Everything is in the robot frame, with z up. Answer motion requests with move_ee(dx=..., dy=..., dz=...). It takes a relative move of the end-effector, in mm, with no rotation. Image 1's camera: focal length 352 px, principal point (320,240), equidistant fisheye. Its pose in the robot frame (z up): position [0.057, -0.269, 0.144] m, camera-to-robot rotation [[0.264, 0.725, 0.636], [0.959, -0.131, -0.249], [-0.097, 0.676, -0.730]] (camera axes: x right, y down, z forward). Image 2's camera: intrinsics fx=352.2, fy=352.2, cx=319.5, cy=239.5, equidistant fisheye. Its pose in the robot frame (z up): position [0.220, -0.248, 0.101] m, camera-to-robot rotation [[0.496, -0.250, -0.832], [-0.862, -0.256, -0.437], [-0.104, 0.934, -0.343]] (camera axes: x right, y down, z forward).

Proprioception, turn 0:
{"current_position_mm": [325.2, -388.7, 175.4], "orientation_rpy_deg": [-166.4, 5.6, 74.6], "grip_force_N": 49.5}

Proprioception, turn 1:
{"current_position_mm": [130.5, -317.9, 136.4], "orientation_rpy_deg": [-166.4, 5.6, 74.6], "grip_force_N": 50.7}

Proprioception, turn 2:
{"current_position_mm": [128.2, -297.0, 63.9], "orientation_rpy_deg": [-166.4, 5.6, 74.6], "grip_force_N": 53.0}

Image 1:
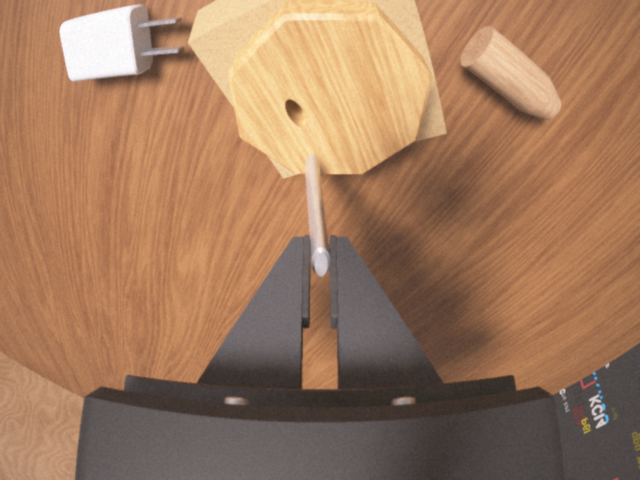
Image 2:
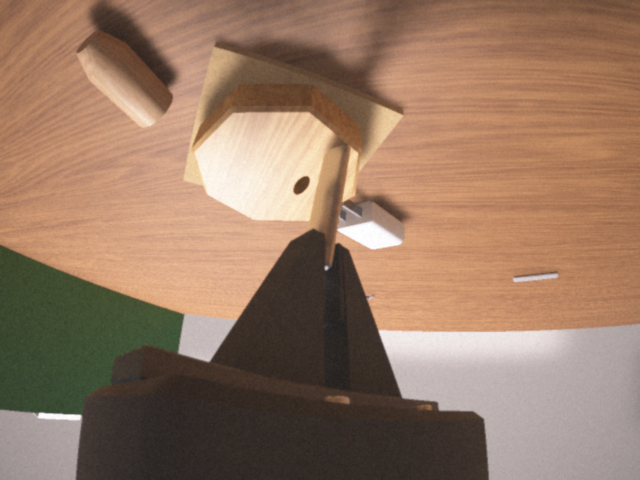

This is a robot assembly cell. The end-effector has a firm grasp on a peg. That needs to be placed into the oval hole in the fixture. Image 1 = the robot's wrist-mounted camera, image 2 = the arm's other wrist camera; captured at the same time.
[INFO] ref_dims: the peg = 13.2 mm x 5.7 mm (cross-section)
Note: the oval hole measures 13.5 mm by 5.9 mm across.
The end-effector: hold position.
move_ee(dx=0.0, dy=0.0, dz=0.0)

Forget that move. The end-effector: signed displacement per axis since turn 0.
[-197.0, 91.7, -111.5]

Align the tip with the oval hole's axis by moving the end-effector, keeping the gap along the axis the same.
move_ee(dx=-24.8, dy=1.9, dz=5.8)
